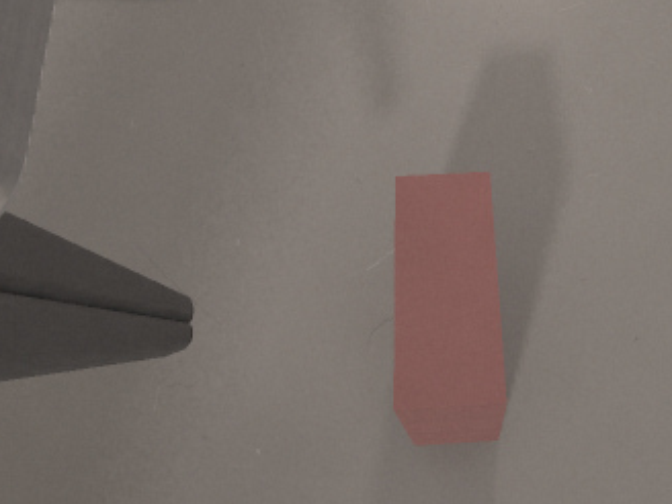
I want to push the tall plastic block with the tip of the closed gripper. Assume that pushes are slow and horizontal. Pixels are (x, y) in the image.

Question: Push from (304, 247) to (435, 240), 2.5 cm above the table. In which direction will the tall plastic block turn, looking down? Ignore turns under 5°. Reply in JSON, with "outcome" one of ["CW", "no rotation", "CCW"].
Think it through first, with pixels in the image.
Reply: In the image, it goes mostly right.
The center of mass is at (450, 316). Projected to the push's height, it's at (450, 323).
The push's line passes above the center of mass.
Pushing right, above the center of mass, turns it clockwise.
Answer: {"outcome": "CW"}
